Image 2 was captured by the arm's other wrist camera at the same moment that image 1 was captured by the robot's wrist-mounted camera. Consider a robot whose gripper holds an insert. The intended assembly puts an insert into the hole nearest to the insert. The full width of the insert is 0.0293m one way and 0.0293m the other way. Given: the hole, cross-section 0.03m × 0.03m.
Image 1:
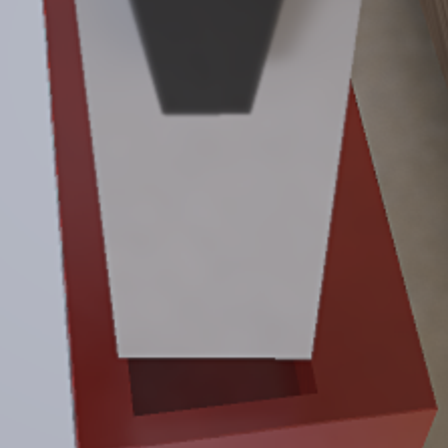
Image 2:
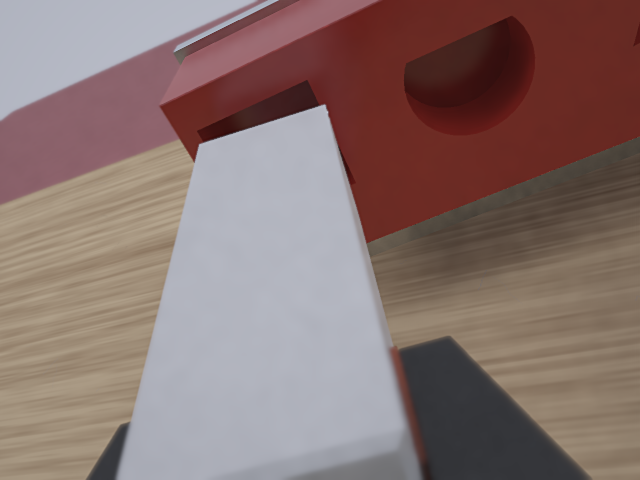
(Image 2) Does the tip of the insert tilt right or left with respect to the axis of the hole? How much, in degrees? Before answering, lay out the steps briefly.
Tip at (282, 179)
50 mm back along its center line: (288, 310)
If it were straight, that would be at (276, 315)
The difference has a component of 12.2 px right
At about 6.04 px/mm, that's 12.2 / 6.04 = 2.0 mm
Its rear end leans asin(2.0 / 50) = 2° that way, so its tip points left
So: Left, 2°
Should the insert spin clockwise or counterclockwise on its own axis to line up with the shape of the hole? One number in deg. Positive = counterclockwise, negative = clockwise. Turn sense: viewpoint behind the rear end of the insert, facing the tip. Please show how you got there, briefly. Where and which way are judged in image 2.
Across its tip, its midline runs from (228, 195) to (337, 162)
Matched to the hole, that would run from (231, 202) to (334, 155)
So it's rolled about 8° clockwise
So: 8
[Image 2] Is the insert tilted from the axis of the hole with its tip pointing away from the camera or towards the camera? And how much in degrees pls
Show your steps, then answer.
Tip at (282, 179)
50 mm back along its center line: (288, 310)
If it were straight, that would be at (276, 315)
The difference has a component of 5.2 px towards the camera
At about 4.71 px/mm, that's 5.2 / 4.71 = 1.1 mm
Its rear end leans asin(1.1 / 50) = 1° that way, so its tip points away from the camera
So: Away, 1°
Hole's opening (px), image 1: (213, 319)
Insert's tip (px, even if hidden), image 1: (214, 277)
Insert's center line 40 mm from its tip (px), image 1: (215, 127)
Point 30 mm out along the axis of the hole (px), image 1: (214, 230)
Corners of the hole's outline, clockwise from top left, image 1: (116, 251), (285, 232), (317, 393), (133, 416)
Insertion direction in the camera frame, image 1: [0.01, 0.61, 0.79]
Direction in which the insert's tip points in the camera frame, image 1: [0.02, 0.65, 0.76]
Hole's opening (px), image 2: (278, 157)
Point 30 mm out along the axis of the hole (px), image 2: (275, 217)
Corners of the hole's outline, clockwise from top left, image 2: (196, 130), (307, 79), (356, 183), (253, 225)
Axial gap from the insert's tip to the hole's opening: 12.8 mm
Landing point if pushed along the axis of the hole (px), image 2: (283, 156)
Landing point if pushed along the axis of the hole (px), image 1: (213, 312)
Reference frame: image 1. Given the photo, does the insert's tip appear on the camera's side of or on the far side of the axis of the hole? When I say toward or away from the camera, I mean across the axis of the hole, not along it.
Far side
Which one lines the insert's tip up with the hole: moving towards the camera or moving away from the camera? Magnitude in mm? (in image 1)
Towards, 1.3 mm
